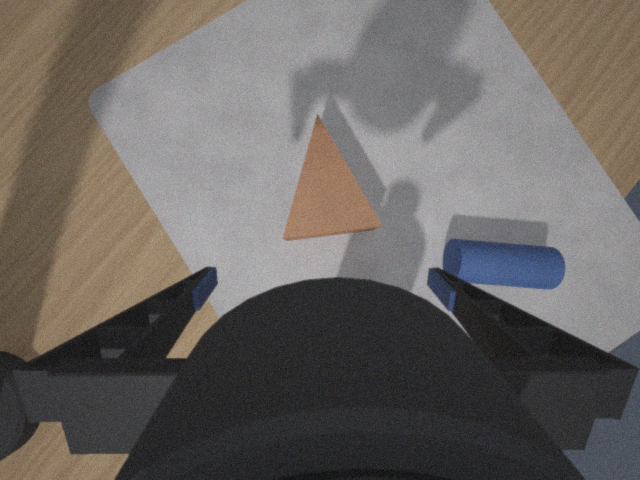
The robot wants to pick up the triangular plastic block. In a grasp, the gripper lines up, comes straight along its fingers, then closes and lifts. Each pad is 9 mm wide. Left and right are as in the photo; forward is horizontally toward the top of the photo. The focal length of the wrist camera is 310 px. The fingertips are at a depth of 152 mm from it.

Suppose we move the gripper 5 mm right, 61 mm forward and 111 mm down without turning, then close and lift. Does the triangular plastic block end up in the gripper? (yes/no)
yes
